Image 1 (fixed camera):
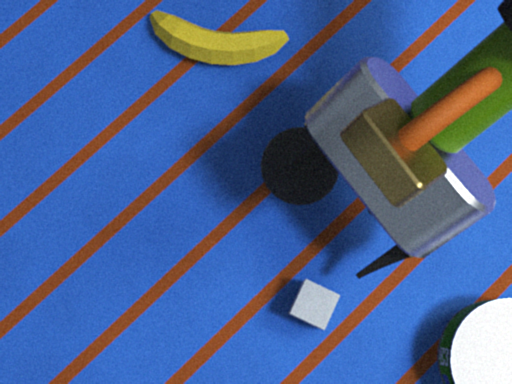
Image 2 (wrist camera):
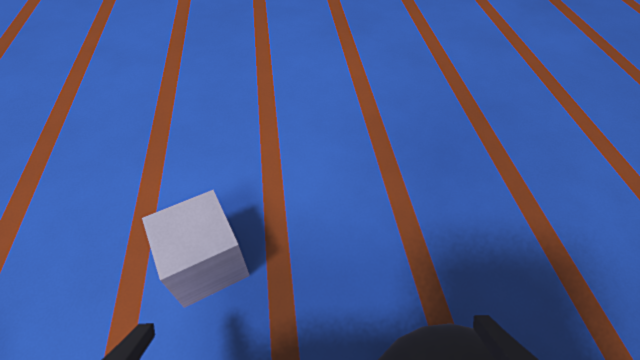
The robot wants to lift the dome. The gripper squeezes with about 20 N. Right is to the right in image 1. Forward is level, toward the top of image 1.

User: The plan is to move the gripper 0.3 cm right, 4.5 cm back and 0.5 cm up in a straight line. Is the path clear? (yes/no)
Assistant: yes
